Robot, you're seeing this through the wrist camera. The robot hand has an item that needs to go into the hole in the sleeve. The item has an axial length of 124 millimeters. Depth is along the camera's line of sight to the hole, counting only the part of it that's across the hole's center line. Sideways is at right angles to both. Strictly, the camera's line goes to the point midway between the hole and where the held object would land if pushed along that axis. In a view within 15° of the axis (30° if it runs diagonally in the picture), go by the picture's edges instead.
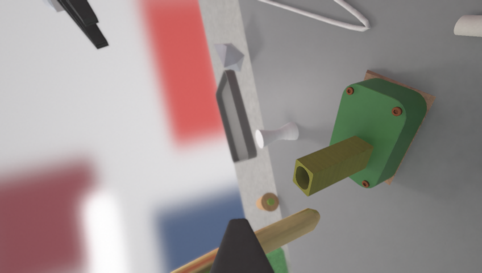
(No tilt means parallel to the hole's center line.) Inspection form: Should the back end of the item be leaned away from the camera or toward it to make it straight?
The back end should be leaned 5° away from the camera.
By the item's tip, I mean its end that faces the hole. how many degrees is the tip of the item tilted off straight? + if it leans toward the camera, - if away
-5°
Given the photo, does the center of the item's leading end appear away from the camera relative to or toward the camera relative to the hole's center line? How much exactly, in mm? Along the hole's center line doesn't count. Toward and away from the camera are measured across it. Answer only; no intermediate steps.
toward, 11.3 mm
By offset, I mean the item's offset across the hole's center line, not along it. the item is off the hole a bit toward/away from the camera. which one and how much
toward, 11.3 mm
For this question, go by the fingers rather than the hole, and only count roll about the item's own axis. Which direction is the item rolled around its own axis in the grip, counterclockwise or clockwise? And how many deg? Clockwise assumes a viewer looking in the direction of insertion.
0°
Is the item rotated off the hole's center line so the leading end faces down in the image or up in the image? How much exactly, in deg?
down, 3°
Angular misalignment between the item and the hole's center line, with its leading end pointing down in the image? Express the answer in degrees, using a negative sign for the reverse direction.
3
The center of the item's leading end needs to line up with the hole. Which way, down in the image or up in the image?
up
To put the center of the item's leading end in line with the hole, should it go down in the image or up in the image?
up
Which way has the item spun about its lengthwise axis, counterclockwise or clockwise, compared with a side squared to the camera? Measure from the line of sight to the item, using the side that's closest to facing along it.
counterclockwise
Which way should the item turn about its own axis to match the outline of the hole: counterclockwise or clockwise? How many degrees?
0°
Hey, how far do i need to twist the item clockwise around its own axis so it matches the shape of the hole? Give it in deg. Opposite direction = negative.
0
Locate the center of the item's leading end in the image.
(315, 216)
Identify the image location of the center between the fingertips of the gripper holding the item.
(239, 238)
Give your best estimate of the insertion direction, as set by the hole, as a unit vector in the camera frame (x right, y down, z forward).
[0.88, -0.29, 0.36]
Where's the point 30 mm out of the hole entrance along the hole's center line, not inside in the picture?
(256, 198)
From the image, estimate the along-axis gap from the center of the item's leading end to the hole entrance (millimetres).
10.7 mm
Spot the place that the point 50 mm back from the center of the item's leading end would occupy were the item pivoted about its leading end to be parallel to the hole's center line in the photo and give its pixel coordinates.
(218, 269)
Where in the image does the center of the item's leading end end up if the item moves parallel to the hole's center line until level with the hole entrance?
(332, 207)
